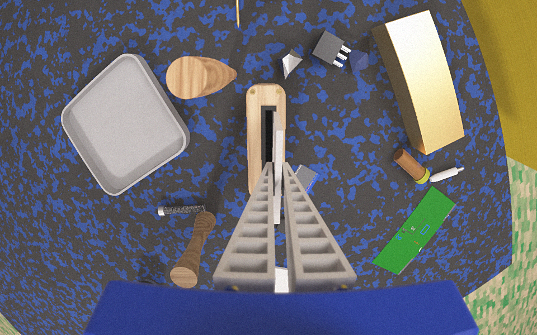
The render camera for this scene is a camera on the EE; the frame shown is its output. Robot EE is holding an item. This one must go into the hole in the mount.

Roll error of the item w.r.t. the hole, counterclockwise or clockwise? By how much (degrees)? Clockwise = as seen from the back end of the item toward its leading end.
Clockwise, 1°
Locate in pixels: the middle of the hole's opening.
(268, 145)
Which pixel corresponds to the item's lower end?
(275, 146)
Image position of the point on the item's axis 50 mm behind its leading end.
(276, 164)
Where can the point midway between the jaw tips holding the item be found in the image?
(277, 166)
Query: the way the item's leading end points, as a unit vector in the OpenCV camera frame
[0.00, -0.33, 0.94]
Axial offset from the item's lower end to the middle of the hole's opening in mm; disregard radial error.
Hard to tell when looking along the axis: roughly 0 to 5 mm. A look from the side would help.
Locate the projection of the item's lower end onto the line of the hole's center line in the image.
(268, 145)
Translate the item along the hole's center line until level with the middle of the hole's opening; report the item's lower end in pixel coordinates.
(275, 146)
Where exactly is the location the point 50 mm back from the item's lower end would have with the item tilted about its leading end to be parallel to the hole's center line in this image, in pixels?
(276, 164)
